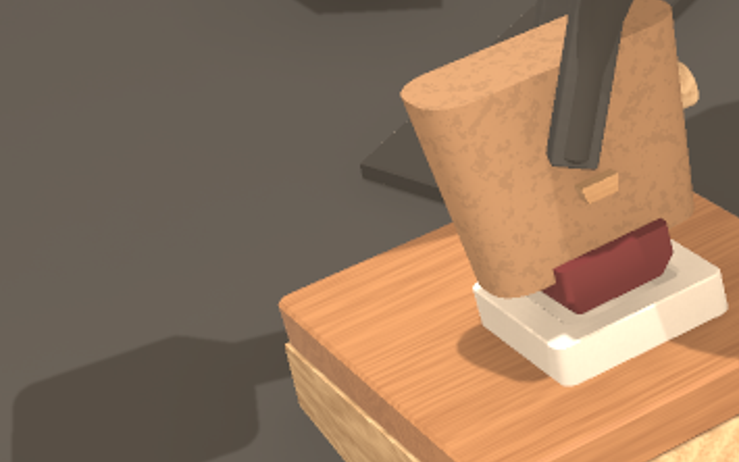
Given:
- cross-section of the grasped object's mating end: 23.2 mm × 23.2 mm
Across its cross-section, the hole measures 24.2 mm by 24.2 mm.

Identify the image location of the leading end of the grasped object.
(596, 278)
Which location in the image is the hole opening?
(594, 277)
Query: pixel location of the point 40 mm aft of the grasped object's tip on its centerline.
(547, 85)
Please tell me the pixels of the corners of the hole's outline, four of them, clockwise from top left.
(510, 282), (617, 233), (680, 272), (570, 325)
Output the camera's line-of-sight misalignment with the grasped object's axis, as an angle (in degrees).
62.5°
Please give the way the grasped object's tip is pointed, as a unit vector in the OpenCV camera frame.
[0.16, 0.86, 0.48]
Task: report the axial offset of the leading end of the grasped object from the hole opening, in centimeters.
0.48 cm
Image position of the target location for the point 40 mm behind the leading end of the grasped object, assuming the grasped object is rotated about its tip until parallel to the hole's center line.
(549, 85)
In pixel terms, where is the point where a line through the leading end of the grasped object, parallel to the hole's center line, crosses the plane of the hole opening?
(602, 300)
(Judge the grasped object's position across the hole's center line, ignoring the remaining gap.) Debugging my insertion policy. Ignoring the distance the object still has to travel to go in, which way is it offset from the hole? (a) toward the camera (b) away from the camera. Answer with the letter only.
a
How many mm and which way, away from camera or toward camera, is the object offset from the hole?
9.6 mm toward the camera.
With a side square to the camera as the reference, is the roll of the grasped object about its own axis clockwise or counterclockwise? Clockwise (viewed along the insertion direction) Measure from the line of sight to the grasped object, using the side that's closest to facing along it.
Counterclockwise
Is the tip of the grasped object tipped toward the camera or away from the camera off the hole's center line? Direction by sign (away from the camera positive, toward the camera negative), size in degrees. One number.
-0.5
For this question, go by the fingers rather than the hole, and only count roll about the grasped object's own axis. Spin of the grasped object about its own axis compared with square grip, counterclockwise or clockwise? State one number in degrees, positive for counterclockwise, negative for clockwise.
20.9
